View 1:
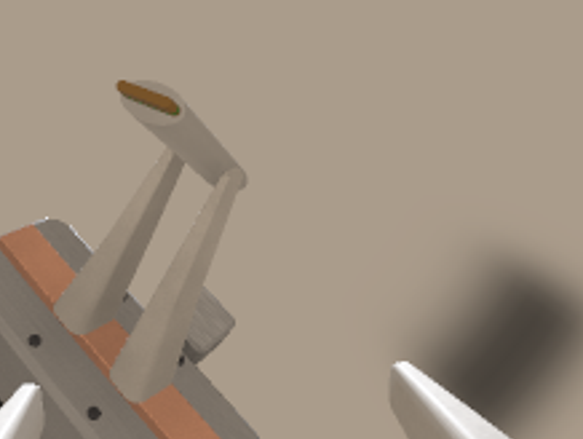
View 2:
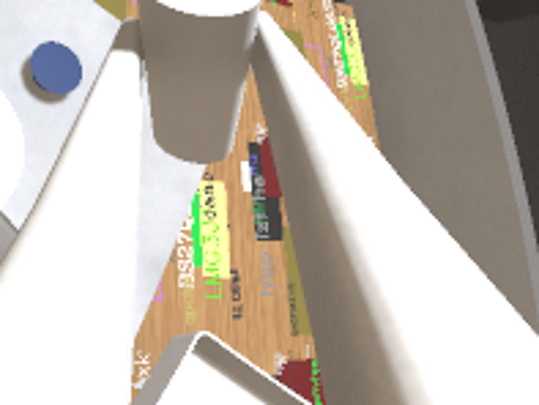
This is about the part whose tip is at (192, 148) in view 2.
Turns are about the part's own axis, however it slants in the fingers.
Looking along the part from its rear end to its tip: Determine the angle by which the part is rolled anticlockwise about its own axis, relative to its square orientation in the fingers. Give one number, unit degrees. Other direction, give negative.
-19
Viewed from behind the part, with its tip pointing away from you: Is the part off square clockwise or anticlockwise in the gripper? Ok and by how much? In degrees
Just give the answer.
Clockwise, 19 degrees
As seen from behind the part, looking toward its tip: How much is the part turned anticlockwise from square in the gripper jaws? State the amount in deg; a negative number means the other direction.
-19
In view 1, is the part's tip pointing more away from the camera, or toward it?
Toward
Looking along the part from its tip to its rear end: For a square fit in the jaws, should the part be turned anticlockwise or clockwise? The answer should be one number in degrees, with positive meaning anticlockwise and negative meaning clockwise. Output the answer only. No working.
-19
